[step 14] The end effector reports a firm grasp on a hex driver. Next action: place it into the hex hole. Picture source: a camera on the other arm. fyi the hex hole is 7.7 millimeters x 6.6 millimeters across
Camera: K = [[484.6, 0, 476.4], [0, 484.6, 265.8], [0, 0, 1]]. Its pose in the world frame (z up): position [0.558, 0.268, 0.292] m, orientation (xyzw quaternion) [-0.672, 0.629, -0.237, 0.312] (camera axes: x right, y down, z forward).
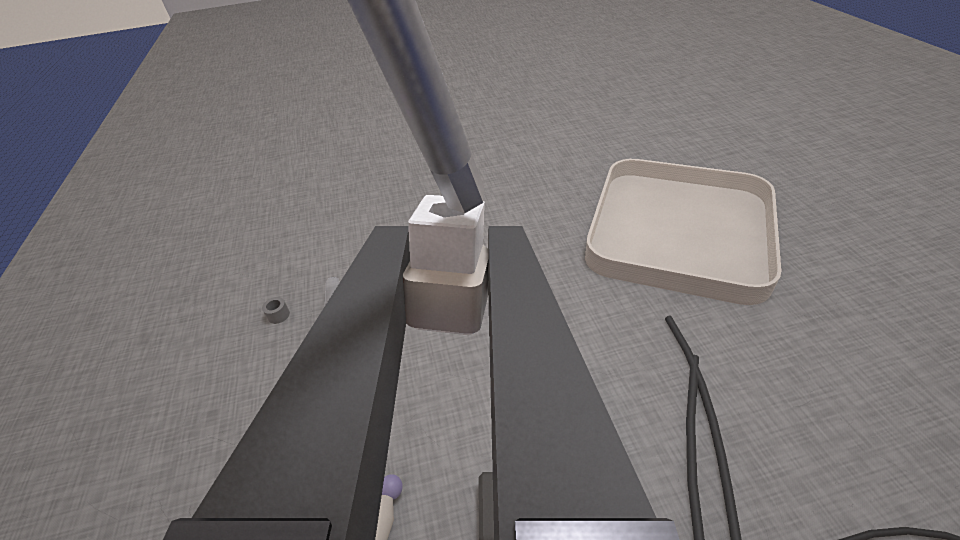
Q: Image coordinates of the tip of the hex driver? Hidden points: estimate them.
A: (467, 198)
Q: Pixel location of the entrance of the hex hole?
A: (448, 209)
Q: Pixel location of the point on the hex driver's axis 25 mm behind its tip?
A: (414, 75)
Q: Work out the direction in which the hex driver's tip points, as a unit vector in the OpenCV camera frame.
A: [0.26, 0.53, 0.80]
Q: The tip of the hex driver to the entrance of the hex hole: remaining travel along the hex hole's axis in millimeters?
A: 4.3 mm
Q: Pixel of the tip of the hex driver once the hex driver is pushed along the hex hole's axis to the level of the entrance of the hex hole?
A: (466, 221)
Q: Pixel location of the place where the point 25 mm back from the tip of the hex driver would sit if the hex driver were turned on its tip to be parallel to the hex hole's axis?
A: (469, 39)
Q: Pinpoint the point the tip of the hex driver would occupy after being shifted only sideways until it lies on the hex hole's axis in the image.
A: (448, 187)
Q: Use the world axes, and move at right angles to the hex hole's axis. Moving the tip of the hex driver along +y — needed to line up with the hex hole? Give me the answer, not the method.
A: Yes
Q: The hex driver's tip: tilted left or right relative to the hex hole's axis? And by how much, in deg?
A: Right, 17.2°
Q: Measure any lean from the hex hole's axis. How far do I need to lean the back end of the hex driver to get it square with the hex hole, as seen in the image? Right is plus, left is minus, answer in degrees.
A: 17.2°
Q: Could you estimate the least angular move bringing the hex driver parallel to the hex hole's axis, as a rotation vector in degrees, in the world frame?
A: [14, 27, -2]
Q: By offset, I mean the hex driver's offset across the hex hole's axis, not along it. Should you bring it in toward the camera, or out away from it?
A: Out away from it
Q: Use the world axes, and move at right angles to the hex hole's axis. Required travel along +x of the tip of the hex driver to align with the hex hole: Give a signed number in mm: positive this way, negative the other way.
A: 4.8
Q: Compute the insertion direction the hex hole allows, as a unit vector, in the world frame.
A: [-0.25, 0.07, -0.97]
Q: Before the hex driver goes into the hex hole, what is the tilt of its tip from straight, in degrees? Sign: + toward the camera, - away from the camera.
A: -26.0°
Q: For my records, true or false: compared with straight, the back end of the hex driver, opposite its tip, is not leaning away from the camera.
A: True
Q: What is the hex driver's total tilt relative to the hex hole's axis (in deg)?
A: 30.8°
